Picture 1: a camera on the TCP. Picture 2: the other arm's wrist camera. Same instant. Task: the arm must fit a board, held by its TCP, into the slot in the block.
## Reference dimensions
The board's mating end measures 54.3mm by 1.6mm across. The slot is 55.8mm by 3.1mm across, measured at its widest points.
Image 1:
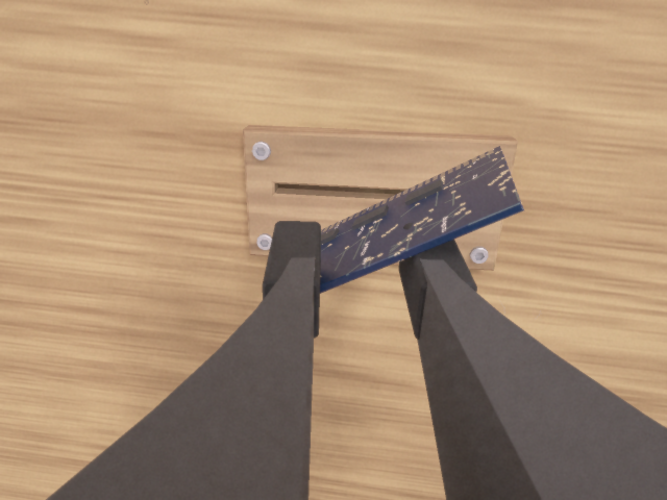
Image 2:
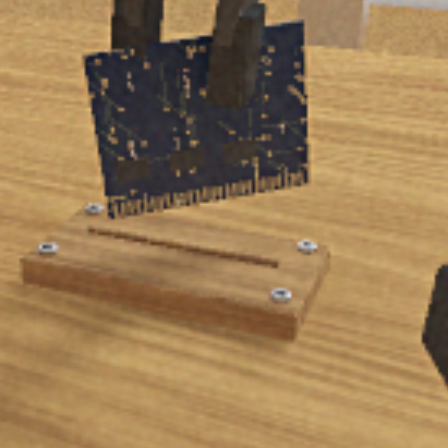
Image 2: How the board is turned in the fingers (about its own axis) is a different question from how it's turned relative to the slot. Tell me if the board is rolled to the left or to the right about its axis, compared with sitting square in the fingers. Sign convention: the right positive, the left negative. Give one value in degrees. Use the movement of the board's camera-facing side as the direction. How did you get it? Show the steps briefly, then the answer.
Across its leading end, its midline runs from (112, 218) to (306, 184)
Square in the fingers, that would run from (120, 198) to (308, 203)
So it's rolled about 32° to the right
So: 32
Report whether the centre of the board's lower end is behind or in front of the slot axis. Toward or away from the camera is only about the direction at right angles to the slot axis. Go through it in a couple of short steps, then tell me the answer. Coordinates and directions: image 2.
Image 2: leading end at (209, 200), slot at (177, 245)
Image 1: leading end at (398, 196), slot at (369, 194)
Let g be the gap along the axis, d the offset away from image 2's camera, and s the offset to the right in image 2
s ≈ 8.3 mm
In image 2 it looks 12.0 mm out along the axis: 0.89 g + 0.45 d - 0.01 s = 12.0
In image 1 it looks 0.1 mm out along the axis: 0.31 g - 0.89 d - 0.34 s = 0.1
Solving: g = 13.0 mm, d = 1.2 mm
So: behind
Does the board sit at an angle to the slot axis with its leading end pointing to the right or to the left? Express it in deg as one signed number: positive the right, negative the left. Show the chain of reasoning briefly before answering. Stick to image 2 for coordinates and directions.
Leading end at (209, 200)
30 mm back along its center line: (198, 87)
If it were straight, that would be at (214, 88)
The difference has a component of 15.6 px to the left
At about 4.06 px/mm, that's 15.6 / 4.06 = 3.8 mm
Its rear end leans asin(3.8 / 30) = 7° that way, so its leading end points to the right
So: 7
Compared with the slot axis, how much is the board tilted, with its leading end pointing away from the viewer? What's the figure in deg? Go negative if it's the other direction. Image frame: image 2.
-3
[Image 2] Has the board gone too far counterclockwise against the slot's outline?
Yes
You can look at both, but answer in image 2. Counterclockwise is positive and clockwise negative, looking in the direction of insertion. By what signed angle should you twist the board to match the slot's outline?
-32°
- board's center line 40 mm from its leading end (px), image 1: (373, 263)
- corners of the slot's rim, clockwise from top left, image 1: (273, 184), (469, 194), (467, 204), (274, 194)
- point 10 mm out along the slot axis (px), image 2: (178, 212)
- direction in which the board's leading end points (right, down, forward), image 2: [0.13, 0.87, 0.47]
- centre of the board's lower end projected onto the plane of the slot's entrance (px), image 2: (208, 244)
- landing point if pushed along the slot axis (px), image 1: (396, 182)
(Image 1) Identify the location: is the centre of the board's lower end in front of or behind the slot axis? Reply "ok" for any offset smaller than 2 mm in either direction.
in front
